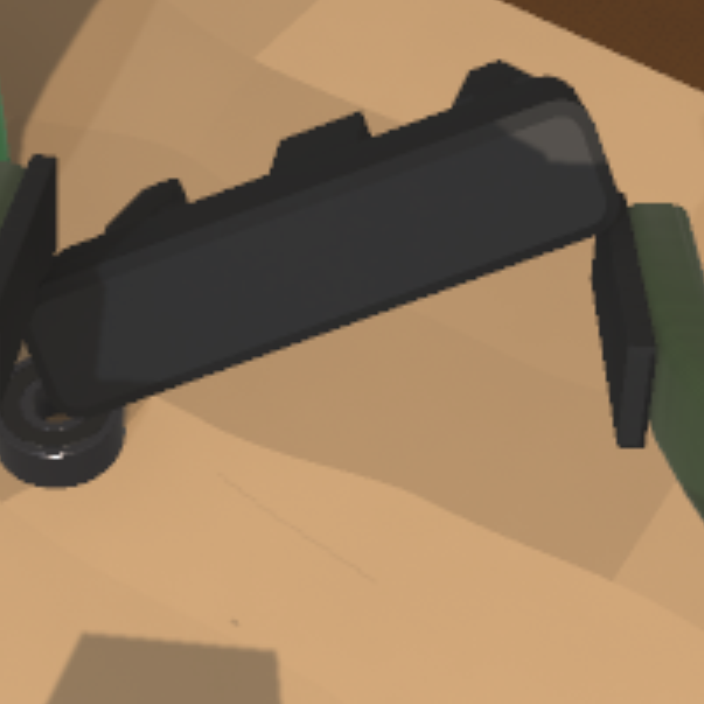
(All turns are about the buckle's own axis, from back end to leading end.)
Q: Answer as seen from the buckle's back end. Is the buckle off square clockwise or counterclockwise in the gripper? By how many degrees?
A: Counterclockwise, 24°

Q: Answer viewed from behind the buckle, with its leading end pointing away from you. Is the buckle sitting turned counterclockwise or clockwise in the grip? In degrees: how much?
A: Counterclockwise, 24°

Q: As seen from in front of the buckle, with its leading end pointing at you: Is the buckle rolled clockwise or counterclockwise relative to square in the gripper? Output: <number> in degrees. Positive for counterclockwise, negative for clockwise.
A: -24

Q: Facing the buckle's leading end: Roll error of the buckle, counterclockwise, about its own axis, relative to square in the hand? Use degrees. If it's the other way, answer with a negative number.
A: -24
